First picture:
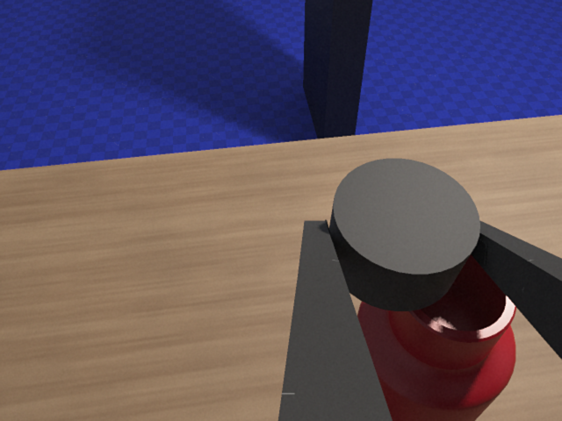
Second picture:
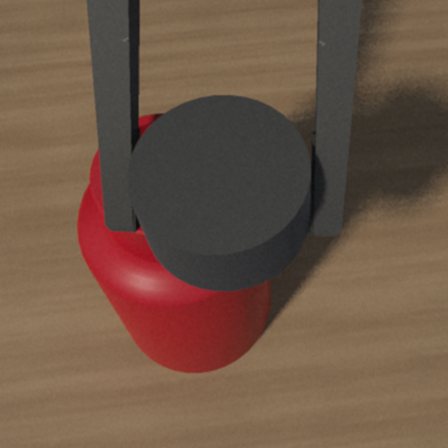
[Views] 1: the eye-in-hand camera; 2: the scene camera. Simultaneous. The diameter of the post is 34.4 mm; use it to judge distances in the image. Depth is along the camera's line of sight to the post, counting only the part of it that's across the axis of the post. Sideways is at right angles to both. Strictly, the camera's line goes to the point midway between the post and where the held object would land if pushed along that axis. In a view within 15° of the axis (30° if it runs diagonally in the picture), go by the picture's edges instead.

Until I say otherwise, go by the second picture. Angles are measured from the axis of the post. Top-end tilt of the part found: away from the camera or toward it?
The top end is tilted 3° away from the camera.
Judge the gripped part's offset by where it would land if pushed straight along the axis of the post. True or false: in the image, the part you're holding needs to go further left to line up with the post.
True
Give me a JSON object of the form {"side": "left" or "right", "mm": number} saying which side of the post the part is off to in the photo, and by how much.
{"side": "right", "mm": 14.2}
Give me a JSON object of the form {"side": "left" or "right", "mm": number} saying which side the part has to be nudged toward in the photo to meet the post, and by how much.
{"side": "left", "mm": 14.2}
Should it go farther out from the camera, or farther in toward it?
Farther out from the camera, 16.3 mm.
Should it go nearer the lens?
No
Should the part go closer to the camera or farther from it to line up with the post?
Farther
